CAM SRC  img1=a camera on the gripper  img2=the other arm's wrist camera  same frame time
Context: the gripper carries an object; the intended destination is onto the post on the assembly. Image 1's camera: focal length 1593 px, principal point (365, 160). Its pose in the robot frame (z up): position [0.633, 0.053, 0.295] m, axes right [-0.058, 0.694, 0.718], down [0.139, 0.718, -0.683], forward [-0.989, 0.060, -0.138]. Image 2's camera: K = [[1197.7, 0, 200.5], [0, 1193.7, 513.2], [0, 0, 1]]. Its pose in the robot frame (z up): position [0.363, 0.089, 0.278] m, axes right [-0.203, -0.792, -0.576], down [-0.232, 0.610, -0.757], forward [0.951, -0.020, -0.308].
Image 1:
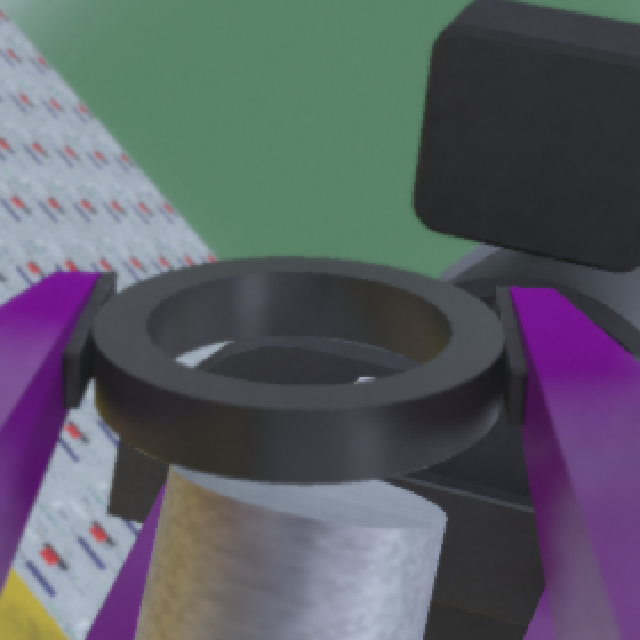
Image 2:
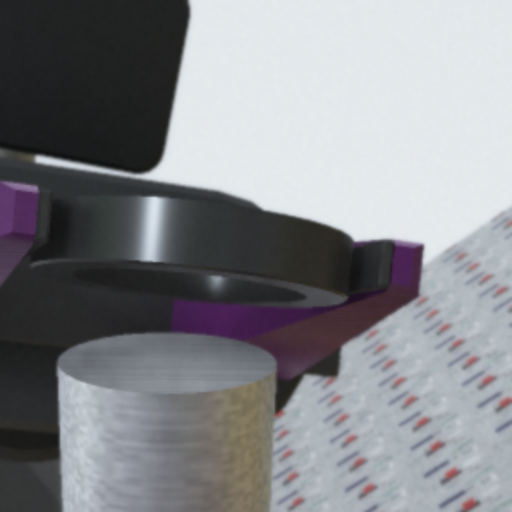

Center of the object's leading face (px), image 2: (188, 286)
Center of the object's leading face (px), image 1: (297, 392)
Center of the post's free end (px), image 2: (167, 360)
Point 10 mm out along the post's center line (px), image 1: (331, 377)
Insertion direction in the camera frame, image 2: [-0.01, 0.92, 0.39]
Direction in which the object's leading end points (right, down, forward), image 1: [-0.04, 0.96, 0.27]
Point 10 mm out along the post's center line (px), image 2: (167, 273)
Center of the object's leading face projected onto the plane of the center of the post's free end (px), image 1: (279, 484)
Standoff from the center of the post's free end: 0.0082 m

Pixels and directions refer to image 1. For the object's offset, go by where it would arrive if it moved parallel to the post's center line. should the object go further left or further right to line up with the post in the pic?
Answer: further right

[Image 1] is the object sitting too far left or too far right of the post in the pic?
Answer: too far left

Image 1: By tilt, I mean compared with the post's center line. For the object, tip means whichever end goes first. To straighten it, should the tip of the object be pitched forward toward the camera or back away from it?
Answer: The tip should be pitched forward toward the camera.

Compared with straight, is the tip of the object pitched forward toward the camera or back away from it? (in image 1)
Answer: The tip is pitched back away from the camera.

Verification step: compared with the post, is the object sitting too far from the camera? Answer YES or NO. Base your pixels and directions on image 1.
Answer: NO
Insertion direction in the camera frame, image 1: [-0.20, 0.98, -0.02]
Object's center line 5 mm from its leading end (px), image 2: (193, 241)
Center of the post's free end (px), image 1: (309, 488)
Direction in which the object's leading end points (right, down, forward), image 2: [-0.10, 0.99, 0.08]
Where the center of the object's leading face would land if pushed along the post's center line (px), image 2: (188, 357)

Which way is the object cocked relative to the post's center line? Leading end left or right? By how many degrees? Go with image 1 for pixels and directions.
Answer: 9° right

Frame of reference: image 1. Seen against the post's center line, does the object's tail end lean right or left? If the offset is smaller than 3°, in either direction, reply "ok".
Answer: Left
